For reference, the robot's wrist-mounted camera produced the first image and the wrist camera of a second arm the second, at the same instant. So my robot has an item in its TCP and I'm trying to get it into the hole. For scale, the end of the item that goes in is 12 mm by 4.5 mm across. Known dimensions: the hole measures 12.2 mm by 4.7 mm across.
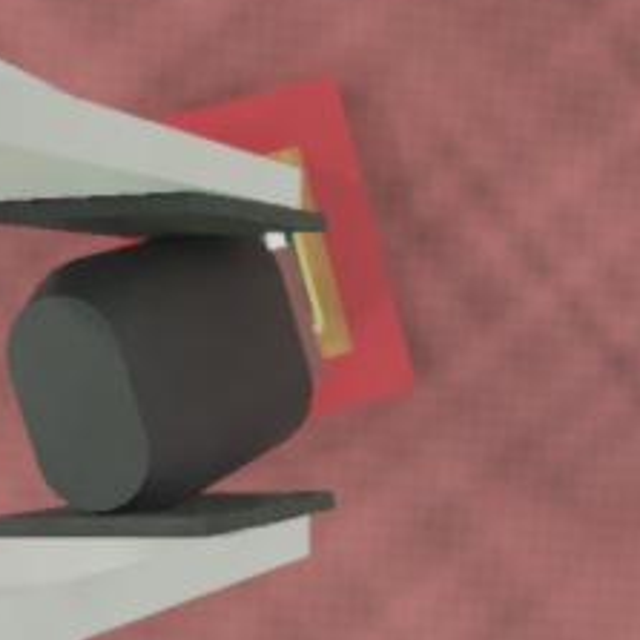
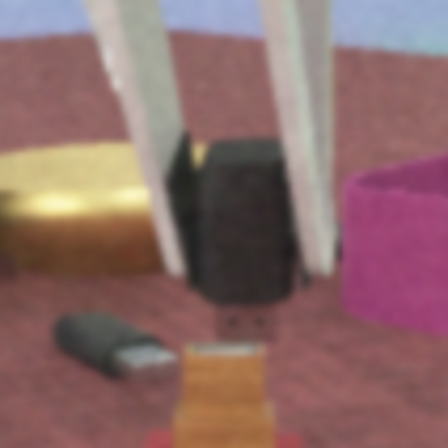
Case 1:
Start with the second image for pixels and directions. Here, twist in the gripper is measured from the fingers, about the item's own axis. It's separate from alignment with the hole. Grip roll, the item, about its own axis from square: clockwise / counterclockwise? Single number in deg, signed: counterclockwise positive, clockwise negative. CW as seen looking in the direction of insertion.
13

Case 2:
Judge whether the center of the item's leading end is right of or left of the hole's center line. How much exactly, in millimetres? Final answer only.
Right, 4.4 mm

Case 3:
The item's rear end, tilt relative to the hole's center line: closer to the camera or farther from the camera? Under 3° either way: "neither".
Closer

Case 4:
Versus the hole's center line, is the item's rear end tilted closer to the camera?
Yes

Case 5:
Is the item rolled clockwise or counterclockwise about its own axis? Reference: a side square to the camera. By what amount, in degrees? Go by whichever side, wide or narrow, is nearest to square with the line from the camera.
Unclear from this view: probably between 9° clockwise and 24° counterclockwise. I'd look again from closer, or from another side.

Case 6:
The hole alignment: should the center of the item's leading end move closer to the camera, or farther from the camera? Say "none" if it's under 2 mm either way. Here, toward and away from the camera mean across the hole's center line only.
none

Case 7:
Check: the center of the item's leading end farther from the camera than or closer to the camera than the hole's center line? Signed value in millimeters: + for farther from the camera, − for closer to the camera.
-0.2
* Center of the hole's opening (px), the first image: [273, 266]
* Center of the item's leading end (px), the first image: [286, 316]
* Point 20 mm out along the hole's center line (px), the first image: [293, 268]
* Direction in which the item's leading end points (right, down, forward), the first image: [0.25, -0.17, 0.95]
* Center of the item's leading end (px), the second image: [245, 337]
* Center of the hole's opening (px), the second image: [223, 349]
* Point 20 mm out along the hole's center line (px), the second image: [222, 252]
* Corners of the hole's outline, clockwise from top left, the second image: [192, 345], [254, 345], [254, 352], [192, 352]
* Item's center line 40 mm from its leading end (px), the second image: [246, 169]
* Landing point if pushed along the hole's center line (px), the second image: [245, 349]
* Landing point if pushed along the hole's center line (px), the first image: [284, 315]

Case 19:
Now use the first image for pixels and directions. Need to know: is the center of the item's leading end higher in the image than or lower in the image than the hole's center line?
Lower

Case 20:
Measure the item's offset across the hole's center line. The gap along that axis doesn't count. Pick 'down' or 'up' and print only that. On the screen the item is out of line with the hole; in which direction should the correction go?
up

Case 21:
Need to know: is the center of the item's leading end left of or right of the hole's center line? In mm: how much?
Right, 0.9 mm

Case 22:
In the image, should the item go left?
Yes

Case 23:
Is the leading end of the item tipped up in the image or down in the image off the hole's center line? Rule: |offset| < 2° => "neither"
Up

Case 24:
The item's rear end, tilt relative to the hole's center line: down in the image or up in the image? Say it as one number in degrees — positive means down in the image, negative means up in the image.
6
